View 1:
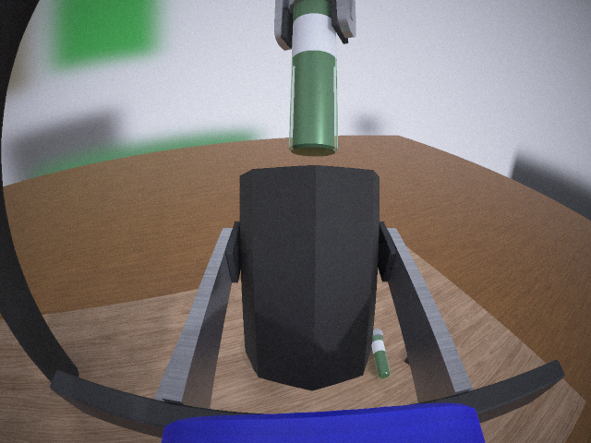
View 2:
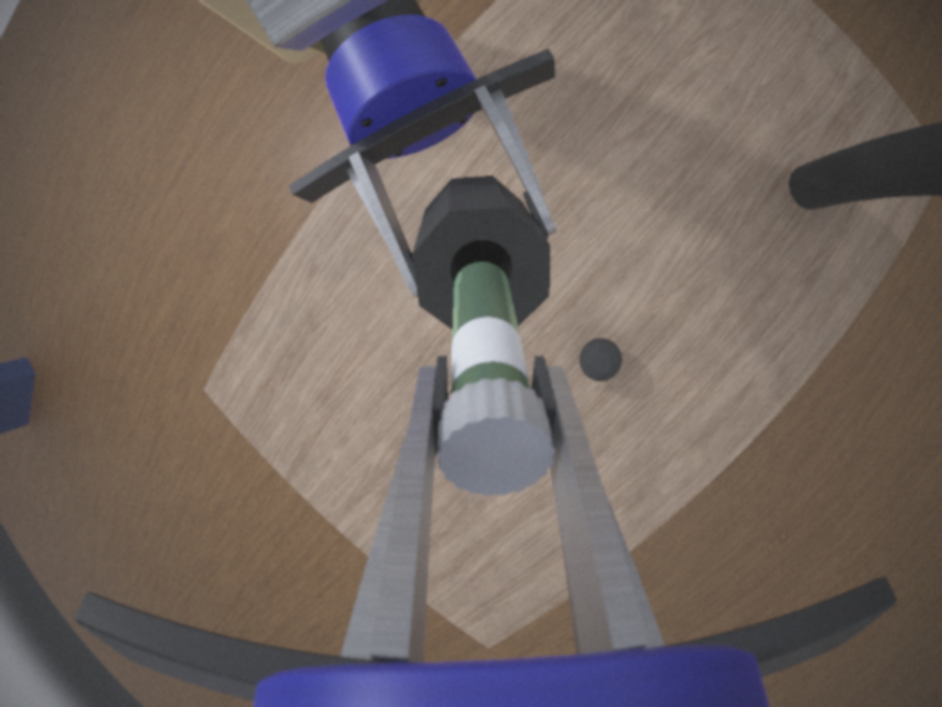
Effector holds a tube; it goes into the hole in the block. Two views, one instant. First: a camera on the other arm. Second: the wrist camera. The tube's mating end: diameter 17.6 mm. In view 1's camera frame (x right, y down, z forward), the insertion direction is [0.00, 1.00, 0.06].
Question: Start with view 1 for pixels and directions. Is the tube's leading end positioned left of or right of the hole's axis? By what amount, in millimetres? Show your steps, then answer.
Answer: Tip at [313, 152], hole at [309, 174]
Gap along the axis ≈ 8.4 mm
Pushed straight in, it lands at [313, 175]
Its miss has a component of 4.2 px right
Scale that way ≈ 2.85 px/mm
Offset = 4.2 / 2.85 = 1.5 mm
Answer: Right, 1.5 mm
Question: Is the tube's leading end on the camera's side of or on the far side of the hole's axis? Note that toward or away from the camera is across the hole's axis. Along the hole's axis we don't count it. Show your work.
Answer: View 1: tip at [313, 152], hole at [309, 174]
View 2: tip at [481, 285], hole at [481, 269]
Let g be the gap along the axis, d the offset away from view 1's camera, and s the offset to the right in view 1
s ≈ 1.5 mm
In view 1 it looks 8.1 mm out along the axis: 0.99 g - 0.11 d = 8.1
In view 2 it looks 5.2 mm out along the axis: 0.36 g + 0.9 d + 0.24 s = 5.2
Solving: g = 8.4 mm, d = 2.0 mm
Answer: Far side
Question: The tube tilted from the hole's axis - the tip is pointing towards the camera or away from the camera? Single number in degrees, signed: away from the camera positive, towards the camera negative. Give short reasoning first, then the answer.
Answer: Tip at [313, 152]
50 mm back along its center line: [314, 36]
If it were straight, that would be at [311, 35]
The difference has a component of 1.6 px away from the camera
At about 1.32 px/mm, that's 1.6 / 1.32 = 1.2 mm
Its tail end leans asin(1.2 / 50) = 1° that way, so its tip points towards the camera
Answer: -1
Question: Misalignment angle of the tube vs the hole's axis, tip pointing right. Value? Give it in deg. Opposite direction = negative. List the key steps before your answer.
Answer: Tip at [313, 152]
50 mm back along its center line: [314, 36]
If it were straight, that would be at [311, 35]
The difference has a component of 3.0 px right
At about 2.48 px/mm, that's 3.0 / 2.48 = 1.2 mm
Its tail end leans asin(1.2 / 50) = 1° that way, so its tip points left
Answer: -1
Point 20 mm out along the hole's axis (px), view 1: [308, 119]
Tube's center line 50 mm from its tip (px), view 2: [489, 377]
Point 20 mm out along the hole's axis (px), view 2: [485, 293]
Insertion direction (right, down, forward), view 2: [-0.03, -0.53, 0.85]
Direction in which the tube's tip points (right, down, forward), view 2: [-0.02, -0.55, 0.83]
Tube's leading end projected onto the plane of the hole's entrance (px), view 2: [480, 276]
